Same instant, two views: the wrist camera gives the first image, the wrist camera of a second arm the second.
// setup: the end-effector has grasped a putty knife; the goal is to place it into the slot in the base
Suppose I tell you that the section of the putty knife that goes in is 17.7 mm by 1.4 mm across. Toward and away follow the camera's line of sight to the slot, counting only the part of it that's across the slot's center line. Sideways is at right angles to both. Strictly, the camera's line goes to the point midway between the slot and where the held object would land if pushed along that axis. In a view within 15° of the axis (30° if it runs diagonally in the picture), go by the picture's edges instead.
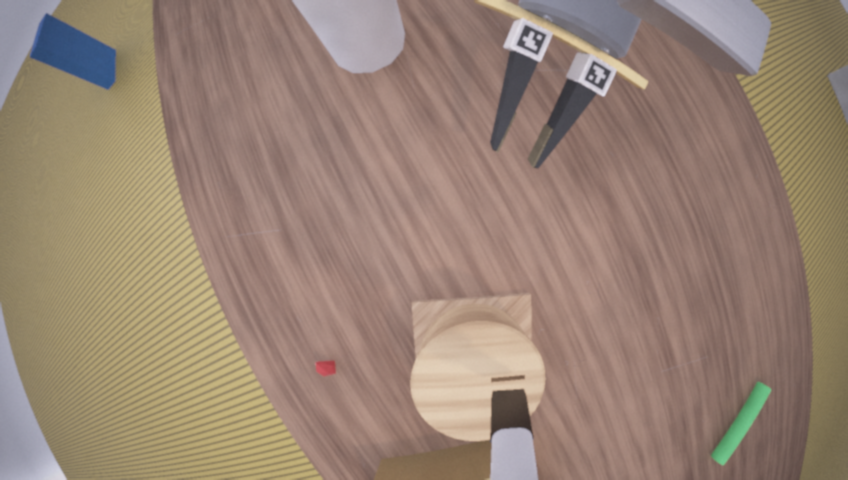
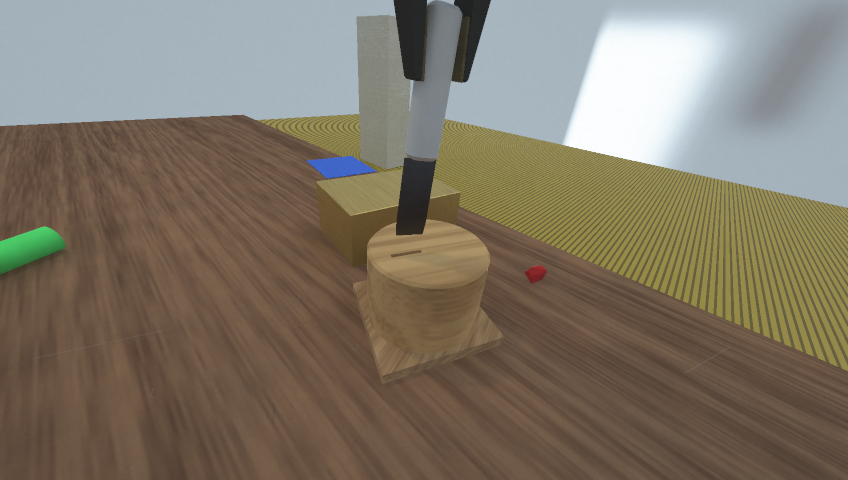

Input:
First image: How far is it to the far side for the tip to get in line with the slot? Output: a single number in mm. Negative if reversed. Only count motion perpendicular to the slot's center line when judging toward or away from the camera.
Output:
-1
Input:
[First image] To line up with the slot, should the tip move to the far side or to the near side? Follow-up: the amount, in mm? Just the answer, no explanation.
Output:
near side, 1 mm
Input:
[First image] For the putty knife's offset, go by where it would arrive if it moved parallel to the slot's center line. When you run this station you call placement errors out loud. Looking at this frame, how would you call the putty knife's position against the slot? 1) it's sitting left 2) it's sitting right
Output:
1
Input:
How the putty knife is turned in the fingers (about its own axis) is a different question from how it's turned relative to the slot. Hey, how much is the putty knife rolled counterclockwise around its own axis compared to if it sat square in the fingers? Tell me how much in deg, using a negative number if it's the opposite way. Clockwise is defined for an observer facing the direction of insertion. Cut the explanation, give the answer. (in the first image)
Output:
-1
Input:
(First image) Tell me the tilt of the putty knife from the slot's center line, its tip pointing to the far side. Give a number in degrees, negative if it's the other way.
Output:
-1
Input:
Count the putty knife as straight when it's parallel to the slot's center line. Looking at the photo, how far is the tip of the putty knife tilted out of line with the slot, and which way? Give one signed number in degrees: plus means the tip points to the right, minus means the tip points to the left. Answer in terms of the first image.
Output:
7°
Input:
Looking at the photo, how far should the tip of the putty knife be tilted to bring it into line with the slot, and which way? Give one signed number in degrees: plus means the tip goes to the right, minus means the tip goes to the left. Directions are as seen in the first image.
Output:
-7°
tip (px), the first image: (508, 390)
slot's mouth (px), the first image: (508, 378)
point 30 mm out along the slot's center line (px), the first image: (517, 403)
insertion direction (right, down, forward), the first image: [0.09, 0.01, 1.00]
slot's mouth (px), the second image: (406, 253)
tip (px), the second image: (409, 234)
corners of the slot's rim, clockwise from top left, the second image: (390, 254), (420, 249), (422, 252), (391, 257)
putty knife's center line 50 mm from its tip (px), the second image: (422, 145)
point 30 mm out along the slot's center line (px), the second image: (409, 207)
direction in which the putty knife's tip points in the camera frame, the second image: [-0.15, 0.90, 0.42]
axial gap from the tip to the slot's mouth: 12 mm
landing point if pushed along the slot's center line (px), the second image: (408, 251)
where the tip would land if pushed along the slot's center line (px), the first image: (505, 381)
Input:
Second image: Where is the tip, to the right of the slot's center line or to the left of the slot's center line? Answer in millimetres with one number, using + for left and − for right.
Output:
-1
